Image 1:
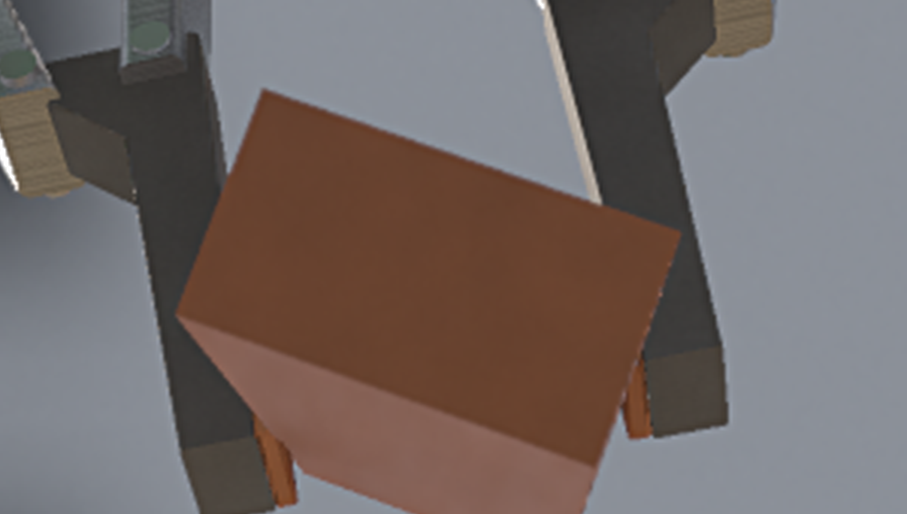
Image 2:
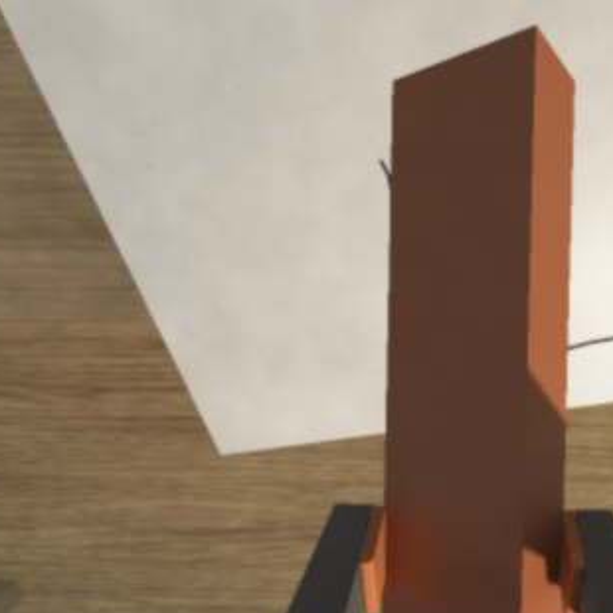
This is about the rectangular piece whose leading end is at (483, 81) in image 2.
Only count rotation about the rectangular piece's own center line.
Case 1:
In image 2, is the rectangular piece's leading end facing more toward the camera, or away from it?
Away

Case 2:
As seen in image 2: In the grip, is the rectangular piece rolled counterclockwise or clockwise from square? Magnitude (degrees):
31 degrees counterclockwise

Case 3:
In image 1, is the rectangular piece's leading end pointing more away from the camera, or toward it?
Toward
